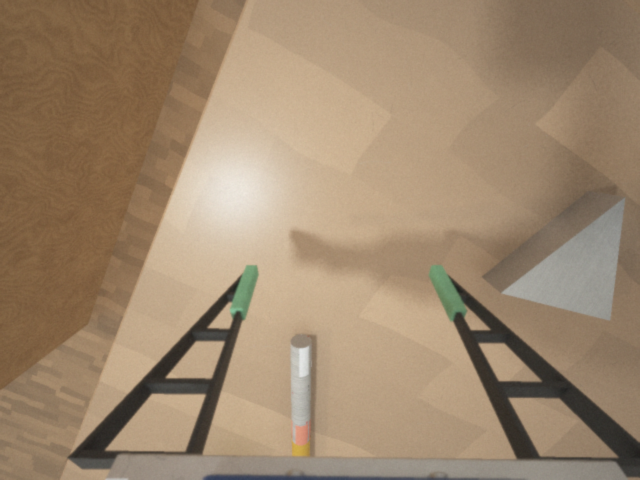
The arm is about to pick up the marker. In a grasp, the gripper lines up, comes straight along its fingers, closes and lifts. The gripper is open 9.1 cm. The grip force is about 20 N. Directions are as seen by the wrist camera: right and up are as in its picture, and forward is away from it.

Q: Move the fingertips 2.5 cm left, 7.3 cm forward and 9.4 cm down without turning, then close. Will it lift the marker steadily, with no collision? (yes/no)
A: yes
